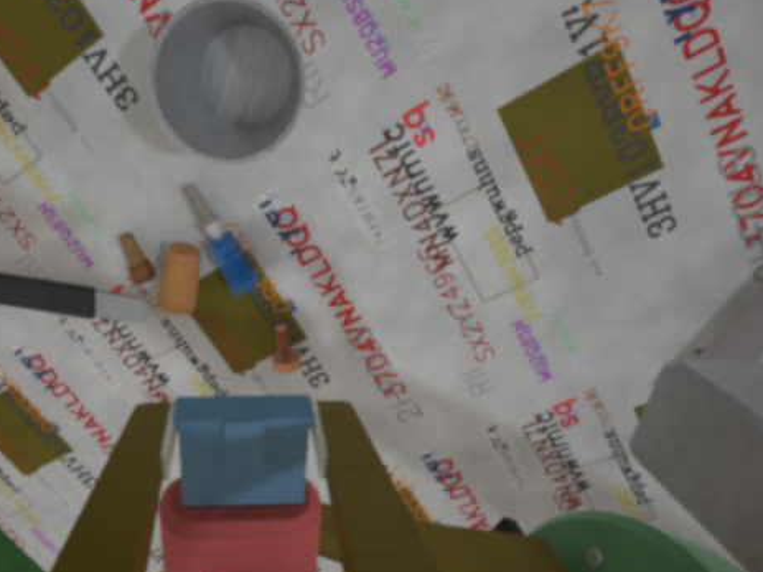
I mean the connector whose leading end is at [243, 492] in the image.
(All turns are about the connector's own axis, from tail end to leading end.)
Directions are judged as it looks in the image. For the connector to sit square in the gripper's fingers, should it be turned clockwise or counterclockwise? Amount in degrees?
clockwise, 1.4 degrees

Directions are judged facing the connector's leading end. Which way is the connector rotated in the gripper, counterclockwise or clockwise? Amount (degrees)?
clockwise, 1.4 degrees
